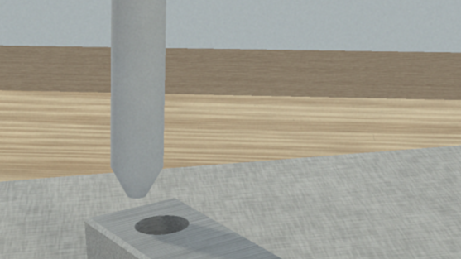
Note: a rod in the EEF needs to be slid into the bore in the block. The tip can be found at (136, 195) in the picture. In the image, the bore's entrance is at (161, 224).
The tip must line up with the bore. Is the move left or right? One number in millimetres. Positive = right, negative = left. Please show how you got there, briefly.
Tip at (136, 195), bore at (161, 224)
Gap along the axis ≈ 10.5 mm
Pushed straight in, it lands at (138, 221)
Its miss has a component of 23.3 px left
Scale that way ≈ 2.72 px/mm
Offset = 23.3 / 2.72 = 8.6 mm
=> 8.6
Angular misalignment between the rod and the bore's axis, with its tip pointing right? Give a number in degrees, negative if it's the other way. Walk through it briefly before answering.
Tip at (136, 195)
50 mm back along its center line: (138, 65)
If it were straight, that would be at (128, 64)
The difference has a component of 9.6 px right
At about 2.81 px/mm, that's 9.6 / 2.81 = 3.4 mm
Its back end leans asin(3.4 / 50) = 4° that way, so its tip points left
=> -4
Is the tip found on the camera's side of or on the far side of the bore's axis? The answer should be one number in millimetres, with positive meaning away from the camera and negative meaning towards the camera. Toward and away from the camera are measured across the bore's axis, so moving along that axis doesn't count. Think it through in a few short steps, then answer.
Tip at (136, 195), bore at (161, 224)
Gap along the axis ≈ 10.5 mm
Pushed straight in, it lands at (138, 221)
Its miss has a component of 4.9 px away from the camera
Scale that way ≈ 0.94 px/mm
Offset = 4.9 / 0.94 = 5.2 mm
=> 5.2
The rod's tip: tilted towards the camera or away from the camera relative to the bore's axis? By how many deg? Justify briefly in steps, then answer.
If it were straight, the rod would be seen about 71° from end-on
It's seen about 69° from end-on
Its back end leans 71 - 69 = 2° towards the camera, so its tip points away from the camera
=> 2° away
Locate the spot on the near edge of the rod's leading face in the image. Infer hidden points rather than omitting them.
(136, 198)
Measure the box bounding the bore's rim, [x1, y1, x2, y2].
[134, 215, 189, 234]
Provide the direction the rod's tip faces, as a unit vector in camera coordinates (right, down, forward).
[-0.05, 0.96, 0.26]
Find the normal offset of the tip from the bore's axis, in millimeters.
10.0
